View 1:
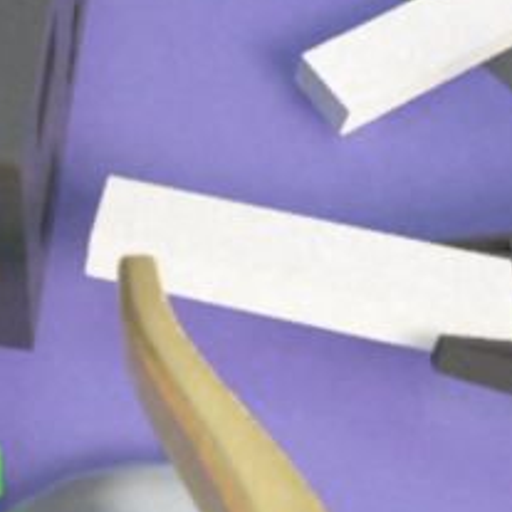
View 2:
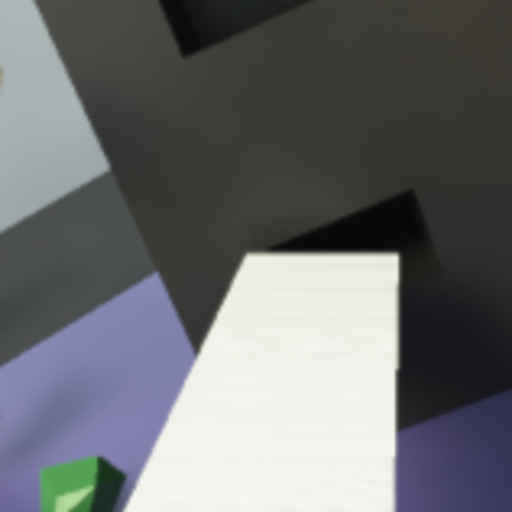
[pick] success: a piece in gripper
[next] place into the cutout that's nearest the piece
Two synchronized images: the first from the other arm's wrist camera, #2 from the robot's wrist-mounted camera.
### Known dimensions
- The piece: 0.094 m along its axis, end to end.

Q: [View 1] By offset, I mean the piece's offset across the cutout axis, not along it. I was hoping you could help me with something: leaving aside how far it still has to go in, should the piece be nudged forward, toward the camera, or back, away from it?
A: back

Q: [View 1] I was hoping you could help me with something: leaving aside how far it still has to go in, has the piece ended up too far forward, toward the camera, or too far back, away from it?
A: forward

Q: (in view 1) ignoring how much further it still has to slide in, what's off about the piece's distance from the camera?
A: it's too close

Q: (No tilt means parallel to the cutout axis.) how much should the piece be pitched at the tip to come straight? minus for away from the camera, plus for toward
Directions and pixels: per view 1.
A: +3°

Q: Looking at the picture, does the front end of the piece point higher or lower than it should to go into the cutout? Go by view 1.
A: higher

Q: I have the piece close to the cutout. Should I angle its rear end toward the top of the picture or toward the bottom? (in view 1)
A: Top

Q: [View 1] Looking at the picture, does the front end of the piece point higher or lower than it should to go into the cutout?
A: higher

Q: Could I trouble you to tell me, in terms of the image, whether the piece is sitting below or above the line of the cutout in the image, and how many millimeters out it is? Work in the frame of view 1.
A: Below, 5 mm

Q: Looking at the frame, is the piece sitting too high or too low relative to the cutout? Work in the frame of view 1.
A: Too low
